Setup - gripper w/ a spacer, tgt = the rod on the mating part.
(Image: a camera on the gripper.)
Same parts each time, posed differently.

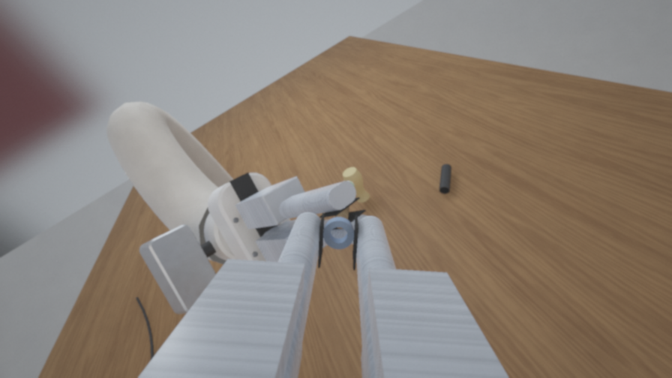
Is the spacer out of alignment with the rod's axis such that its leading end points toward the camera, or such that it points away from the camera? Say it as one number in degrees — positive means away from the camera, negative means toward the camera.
-2
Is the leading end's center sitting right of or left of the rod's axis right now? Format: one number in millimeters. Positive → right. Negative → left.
+0.1
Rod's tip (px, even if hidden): (340, 223)
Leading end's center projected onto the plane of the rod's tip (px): (340, 223)

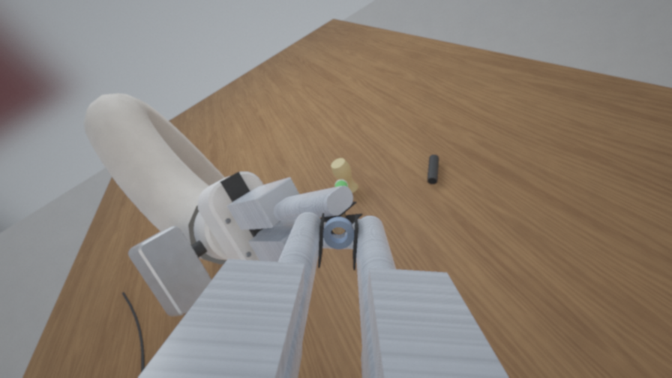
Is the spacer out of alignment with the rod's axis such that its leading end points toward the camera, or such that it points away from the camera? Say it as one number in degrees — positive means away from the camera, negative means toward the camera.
0
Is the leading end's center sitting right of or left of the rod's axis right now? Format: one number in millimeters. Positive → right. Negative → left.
+0.1
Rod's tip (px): (338, 229)
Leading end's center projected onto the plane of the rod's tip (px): (339, 222)
